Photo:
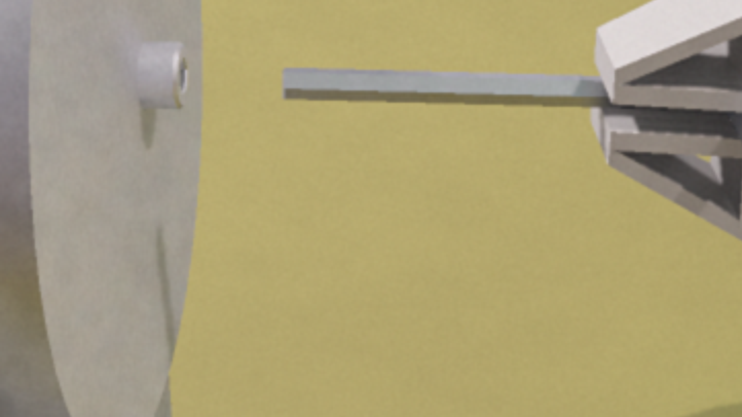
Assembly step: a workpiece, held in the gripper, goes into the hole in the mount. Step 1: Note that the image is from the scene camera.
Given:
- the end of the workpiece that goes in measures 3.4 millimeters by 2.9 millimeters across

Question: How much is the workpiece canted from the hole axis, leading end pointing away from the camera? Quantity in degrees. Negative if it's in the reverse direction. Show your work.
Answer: If it were straight, the workpiece would be seen about 80° from end-on
It's seen about 91° from end-on
Its tail end leans 91 - 80 = 11° farther from the camera, so its leading end points closer to the camera
Answer: -11
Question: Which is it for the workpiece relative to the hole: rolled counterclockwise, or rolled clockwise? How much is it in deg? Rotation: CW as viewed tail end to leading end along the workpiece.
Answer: Unclear from this view: probably between 13° clockwise and 17° counterclockwise. A closer look or another angle would help.
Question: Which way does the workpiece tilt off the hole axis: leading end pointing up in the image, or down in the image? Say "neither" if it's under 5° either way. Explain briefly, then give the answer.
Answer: Leading end at (282, 83)
30 mm back along its center line: (575, 91)
If it were straight, that would be at (577, 85)
The difference has a component of 5.6 px down in the image
At about 9.84 px/mm, that's 5.6 / 9.84 = 0.6 mm
Its tail end leans asin(0.6 / 30) = 1° that way, so its leading end points up in the image
Answer: neither
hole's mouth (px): (183, 75)
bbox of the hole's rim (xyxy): [180, 59, 186, 92]
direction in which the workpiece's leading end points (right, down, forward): [-1.00, -0.03, -0.07]
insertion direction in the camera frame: [-0.99, -0.01, 0.11]
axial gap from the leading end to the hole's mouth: 10.2 mm
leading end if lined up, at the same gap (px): (282, 76)
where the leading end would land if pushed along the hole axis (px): (183, 82)
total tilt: 10°
